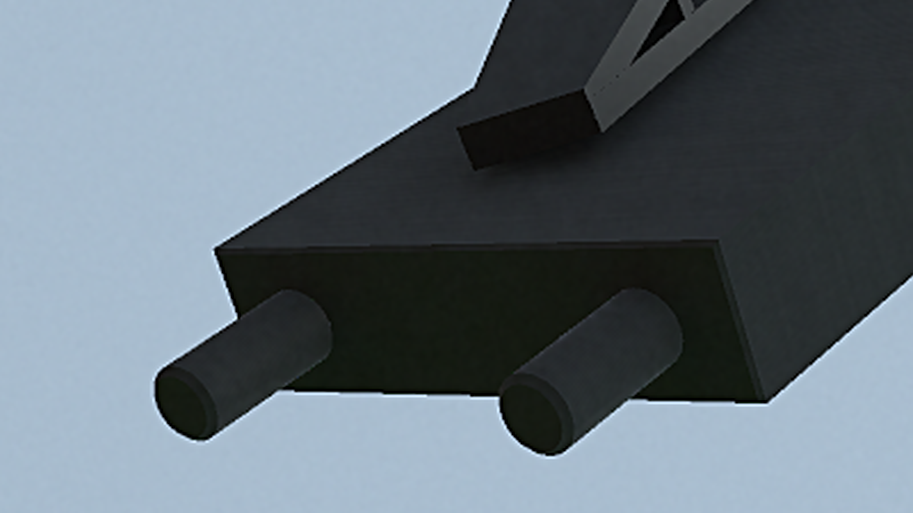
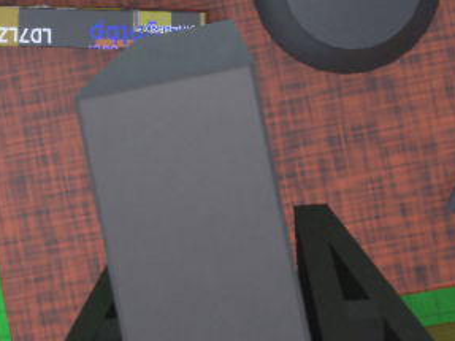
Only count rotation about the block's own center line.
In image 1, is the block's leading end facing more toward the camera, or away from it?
Toward
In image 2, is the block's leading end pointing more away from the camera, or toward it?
Away
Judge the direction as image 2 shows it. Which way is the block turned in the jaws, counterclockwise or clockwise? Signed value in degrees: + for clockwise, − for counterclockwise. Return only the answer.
-7
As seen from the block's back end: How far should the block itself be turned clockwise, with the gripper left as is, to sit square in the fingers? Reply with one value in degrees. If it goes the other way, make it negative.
7
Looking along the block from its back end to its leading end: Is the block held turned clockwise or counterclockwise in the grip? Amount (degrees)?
Counterclockwise, 7°
